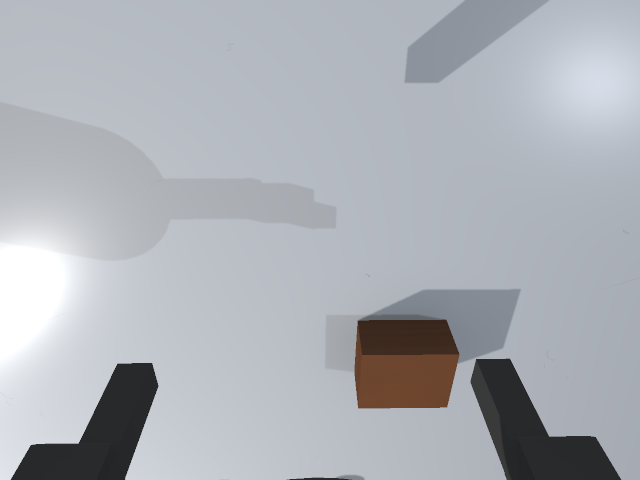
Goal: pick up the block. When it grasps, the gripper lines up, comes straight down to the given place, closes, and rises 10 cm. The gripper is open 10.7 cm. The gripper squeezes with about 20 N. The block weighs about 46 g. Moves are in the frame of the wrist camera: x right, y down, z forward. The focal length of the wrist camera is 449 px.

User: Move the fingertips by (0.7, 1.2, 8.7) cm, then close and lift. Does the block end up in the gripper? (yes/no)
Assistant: no

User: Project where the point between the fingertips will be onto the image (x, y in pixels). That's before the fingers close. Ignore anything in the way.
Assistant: (329, 347)

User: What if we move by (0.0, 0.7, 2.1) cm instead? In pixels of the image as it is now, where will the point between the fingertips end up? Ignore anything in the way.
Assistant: (315, 375)

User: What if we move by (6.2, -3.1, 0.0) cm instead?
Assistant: (499, 281)

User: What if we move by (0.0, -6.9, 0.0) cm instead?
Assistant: (315, 167)

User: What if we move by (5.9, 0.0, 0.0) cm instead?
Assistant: (490, 372)

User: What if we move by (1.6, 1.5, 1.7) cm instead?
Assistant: (359, 398)

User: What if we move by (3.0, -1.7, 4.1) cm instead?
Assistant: (385, 303)

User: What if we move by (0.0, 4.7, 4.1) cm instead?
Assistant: (316, 453)
